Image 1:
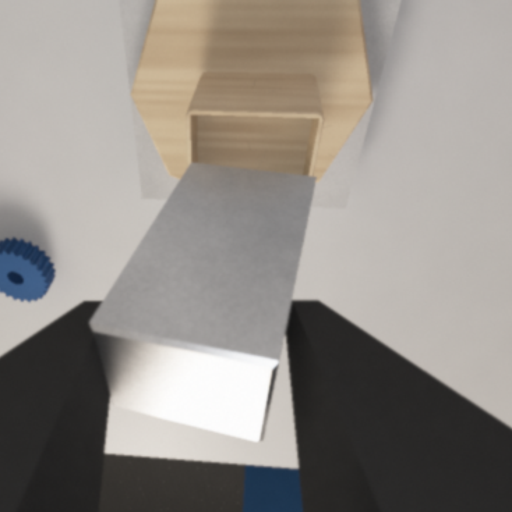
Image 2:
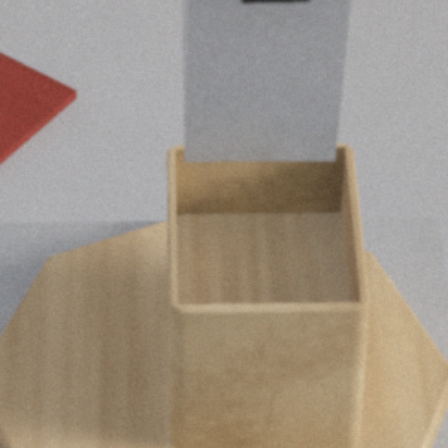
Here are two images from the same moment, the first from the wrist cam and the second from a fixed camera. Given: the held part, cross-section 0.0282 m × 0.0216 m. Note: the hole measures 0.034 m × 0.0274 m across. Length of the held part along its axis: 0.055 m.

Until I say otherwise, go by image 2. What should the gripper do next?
Swing the held part's back end 9 deg away from the viewer, pivoting on its tip. Then slide it straight in.
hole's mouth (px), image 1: x=249, y=166
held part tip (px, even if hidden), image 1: x=249, y=210
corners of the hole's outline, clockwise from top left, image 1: x=190, y=114, x=319, y=118, x=302, y=212, x=192, y=206
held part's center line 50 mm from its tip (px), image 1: x=189, y=367
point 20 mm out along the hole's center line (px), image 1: x=246, y=202
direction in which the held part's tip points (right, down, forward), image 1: [0.28, -0.71, 0.65]
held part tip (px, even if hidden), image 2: x=256, y=89
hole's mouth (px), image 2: x=264, y=222
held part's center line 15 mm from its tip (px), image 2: x=259, y=22
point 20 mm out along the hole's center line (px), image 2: x=267, y=128
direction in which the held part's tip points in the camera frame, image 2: [-0.01, 0.66, 0.75]
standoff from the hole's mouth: 27.1 mm
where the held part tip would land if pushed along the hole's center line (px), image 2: x=253, y=219
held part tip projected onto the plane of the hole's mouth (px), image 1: x=253, y=160
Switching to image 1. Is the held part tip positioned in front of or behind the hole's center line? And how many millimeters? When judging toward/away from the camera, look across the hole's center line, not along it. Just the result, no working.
in front, 1.8 mm
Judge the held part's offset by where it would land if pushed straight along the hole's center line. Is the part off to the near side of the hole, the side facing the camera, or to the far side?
near
